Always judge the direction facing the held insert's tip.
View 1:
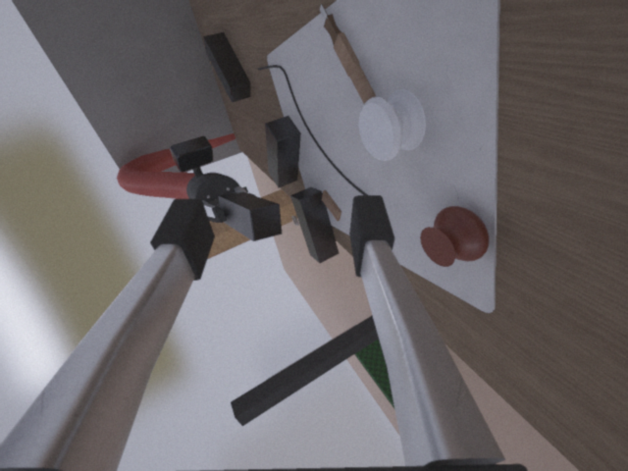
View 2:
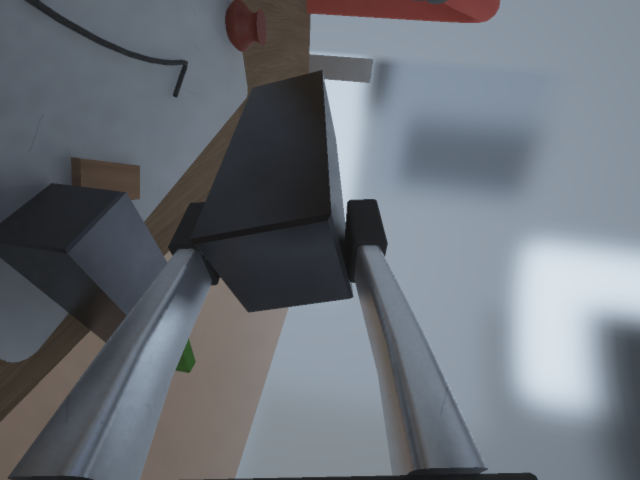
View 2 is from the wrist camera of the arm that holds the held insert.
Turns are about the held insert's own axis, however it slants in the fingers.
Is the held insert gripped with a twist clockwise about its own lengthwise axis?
Yes
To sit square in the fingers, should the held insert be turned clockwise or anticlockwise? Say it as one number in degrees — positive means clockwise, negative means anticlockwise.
-12
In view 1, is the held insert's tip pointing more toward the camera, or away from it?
Toward
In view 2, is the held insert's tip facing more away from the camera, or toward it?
Away
